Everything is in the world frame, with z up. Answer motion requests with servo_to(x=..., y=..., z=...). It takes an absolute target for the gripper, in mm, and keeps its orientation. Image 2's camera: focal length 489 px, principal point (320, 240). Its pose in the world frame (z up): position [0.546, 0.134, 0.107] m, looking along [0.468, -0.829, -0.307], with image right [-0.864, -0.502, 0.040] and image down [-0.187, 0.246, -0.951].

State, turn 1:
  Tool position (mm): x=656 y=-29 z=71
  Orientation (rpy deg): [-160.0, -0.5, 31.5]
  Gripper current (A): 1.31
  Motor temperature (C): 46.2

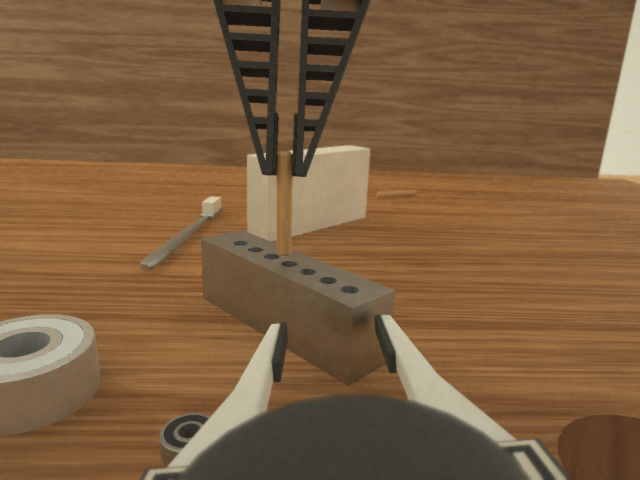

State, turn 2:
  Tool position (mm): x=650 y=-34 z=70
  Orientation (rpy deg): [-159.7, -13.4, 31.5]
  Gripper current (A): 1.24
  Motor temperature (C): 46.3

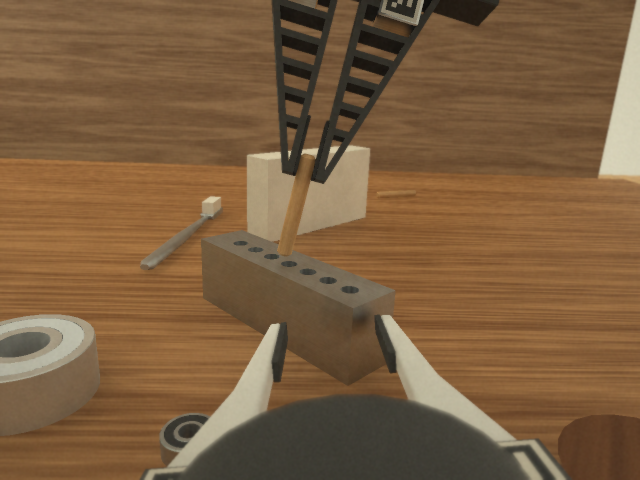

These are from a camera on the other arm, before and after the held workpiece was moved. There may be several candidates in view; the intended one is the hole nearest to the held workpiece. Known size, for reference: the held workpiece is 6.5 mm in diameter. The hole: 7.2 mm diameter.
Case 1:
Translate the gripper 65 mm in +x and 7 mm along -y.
servo_to(x=715, y=-41, z=70)
